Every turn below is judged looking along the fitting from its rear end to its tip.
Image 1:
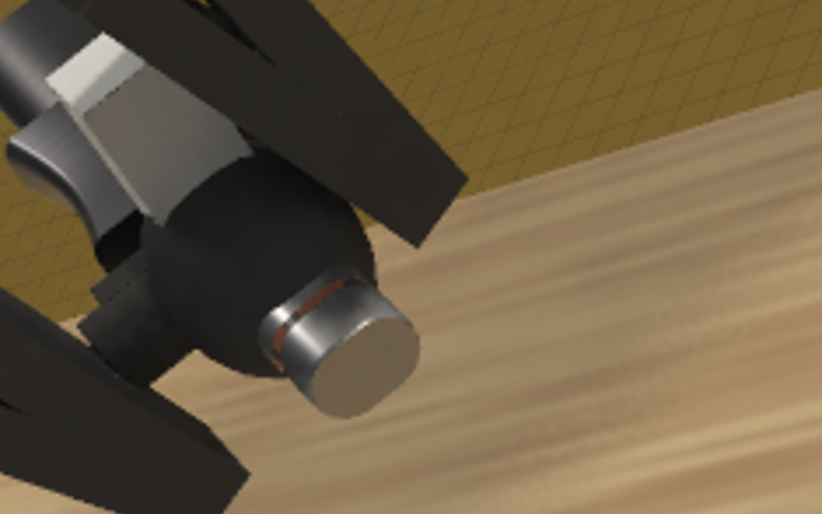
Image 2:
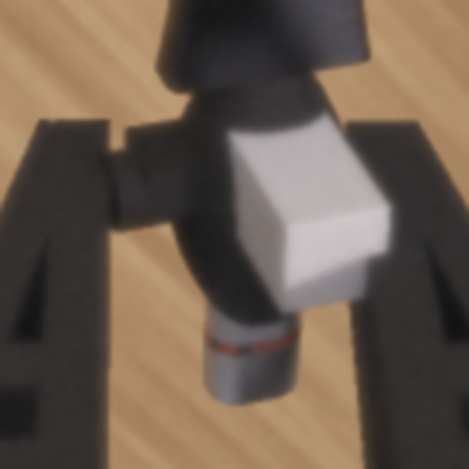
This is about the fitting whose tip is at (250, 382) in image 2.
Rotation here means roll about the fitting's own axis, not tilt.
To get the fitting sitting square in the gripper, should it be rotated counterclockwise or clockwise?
Clockwise
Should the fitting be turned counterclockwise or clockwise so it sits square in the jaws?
Clockwise
